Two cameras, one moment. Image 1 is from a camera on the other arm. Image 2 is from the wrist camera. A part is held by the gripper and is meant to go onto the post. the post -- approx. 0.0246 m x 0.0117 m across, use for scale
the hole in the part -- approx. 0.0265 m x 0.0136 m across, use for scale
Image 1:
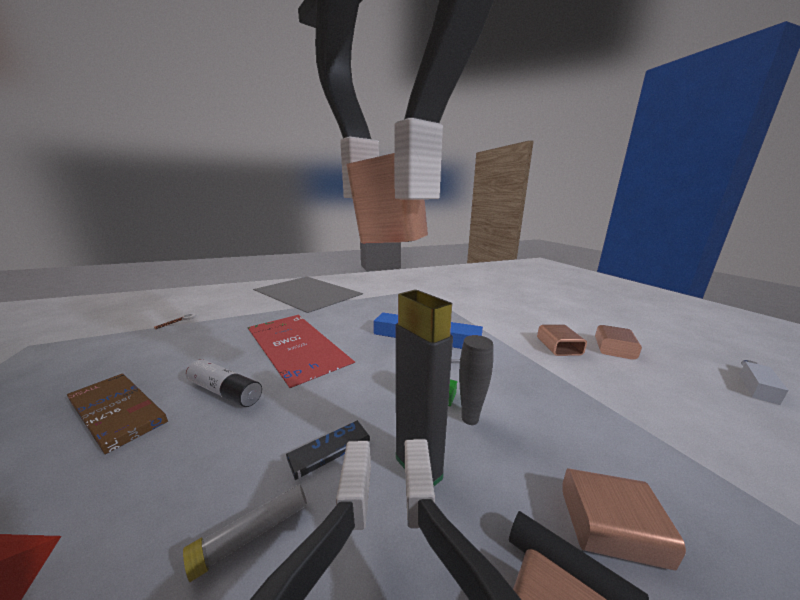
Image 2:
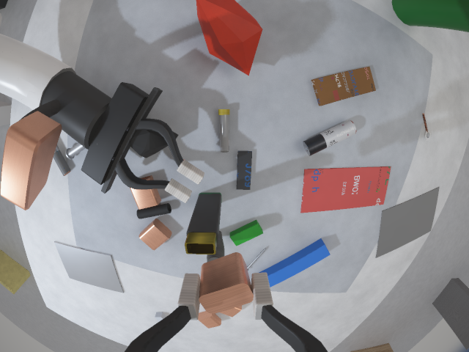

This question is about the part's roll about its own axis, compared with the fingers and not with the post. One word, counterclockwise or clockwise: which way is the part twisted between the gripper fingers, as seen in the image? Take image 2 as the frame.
counterclockwise
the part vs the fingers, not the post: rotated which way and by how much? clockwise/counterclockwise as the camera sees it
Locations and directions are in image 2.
counterclockwise, 21°
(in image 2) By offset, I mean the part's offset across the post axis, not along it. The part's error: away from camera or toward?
Toward the camera.
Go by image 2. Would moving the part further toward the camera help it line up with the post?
No
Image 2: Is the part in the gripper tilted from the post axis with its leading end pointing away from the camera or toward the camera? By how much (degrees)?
7 degrees away
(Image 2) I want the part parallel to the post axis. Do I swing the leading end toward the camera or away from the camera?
toward
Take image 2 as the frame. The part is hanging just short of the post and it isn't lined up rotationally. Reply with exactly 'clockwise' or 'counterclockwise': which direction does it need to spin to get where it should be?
clockwise
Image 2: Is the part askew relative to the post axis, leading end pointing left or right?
left
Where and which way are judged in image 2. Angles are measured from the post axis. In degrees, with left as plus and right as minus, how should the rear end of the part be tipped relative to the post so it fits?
+3°
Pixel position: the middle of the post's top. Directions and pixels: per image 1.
[424, 298]
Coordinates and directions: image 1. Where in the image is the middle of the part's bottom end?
[393, 238]
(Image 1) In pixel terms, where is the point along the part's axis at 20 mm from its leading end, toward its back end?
[387, 192]
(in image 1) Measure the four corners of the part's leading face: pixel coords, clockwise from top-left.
[356, 243], [378, 236], [431, 233], [412, 242]
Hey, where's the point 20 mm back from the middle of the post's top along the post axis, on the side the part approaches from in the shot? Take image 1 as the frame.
[425, 253]
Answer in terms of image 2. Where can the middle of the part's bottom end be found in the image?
[223, 266]
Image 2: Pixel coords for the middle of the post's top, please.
[200, 248]
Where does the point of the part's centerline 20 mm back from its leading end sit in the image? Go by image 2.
[225, 285]
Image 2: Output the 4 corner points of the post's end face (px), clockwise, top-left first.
[184, 242], [215, 242], [215, 254], [186, 254]
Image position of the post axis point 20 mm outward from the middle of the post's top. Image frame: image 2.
[197, 265]
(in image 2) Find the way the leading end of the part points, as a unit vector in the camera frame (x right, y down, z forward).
[-0.09, -0.20, 0.98]
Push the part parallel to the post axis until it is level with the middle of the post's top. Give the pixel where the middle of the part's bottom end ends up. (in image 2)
[224, 246]
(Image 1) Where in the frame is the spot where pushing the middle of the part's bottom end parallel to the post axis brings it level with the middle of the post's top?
[393, 288]
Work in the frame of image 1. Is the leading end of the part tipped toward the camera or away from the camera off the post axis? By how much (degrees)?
1 degree away
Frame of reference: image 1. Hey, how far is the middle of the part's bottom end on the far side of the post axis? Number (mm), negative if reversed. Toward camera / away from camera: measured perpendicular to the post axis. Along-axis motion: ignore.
+13.9
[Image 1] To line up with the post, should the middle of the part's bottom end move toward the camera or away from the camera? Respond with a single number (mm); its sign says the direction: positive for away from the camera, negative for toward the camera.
-13.9
